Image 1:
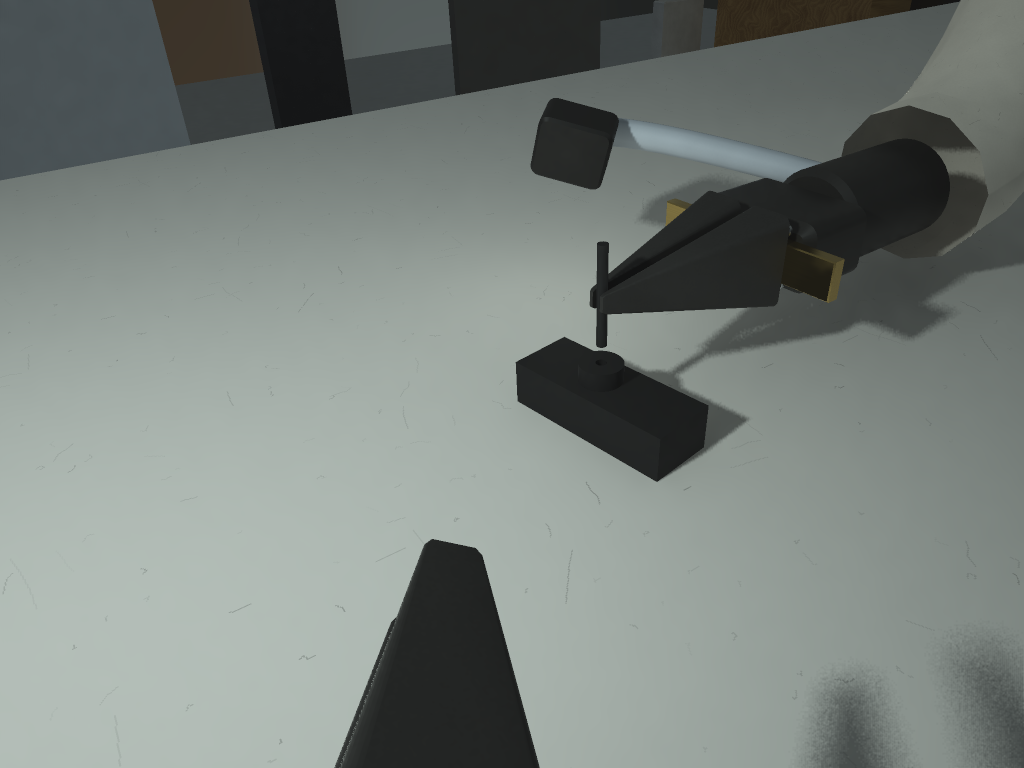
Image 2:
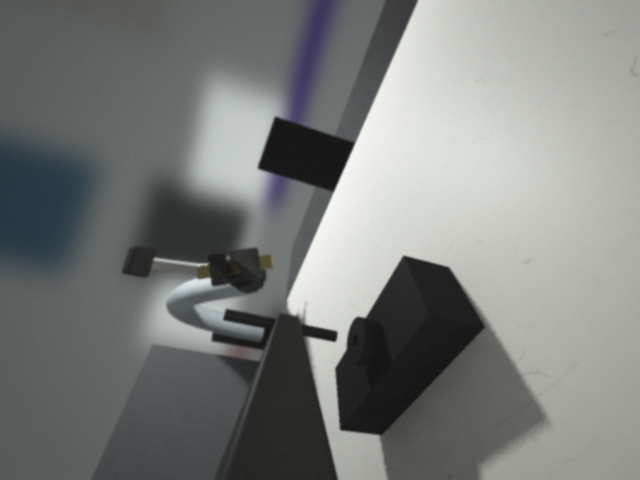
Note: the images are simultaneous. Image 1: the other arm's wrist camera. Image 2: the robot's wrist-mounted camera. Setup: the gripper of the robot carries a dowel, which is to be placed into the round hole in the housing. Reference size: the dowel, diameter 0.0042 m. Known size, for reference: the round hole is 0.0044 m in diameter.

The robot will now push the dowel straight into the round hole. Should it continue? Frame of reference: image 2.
Yes. It's lined up and straight, so push it straight in.
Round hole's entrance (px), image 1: [601, 362]
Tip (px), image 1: [601, 345]
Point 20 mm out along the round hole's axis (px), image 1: [602, 317]
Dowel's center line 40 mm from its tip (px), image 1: [602, 247]
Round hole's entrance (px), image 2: [355, 340]
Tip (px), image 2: [335, 336]
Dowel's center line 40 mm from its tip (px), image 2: [229, 315]
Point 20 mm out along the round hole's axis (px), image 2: [304, 330]
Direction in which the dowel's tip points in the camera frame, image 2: [0.95, 0.25, 0.19]
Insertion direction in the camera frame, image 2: [0.95, 0.24, 0.20]
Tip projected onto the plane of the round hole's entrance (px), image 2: [355, 340]
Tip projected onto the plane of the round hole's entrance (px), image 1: [601, 362]

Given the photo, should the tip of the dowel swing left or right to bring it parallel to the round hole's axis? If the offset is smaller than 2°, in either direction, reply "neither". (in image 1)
neither

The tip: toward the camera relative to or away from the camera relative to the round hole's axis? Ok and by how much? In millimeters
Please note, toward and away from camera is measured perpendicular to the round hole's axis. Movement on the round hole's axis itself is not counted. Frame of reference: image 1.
0.0 mm
